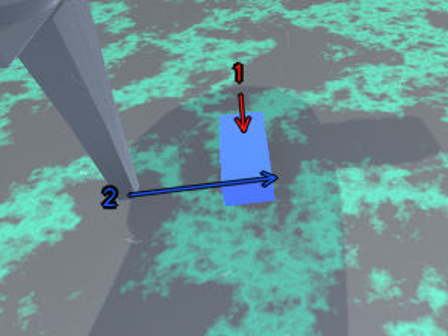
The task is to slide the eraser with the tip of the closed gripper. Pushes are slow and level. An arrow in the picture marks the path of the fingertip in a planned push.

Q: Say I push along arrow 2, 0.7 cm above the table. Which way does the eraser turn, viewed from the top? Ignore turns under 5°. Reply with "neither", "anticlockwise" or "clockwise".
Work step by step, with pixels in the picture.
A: The push goes from [130, 195] to [275, 177].
In the picture, it goes mostly right.
The center of mass is at [245, 155].
The push's line passes below the center of mass.
Pushing right, below the center of mass, turns it counterclockwise.
Answer: anticlockwise
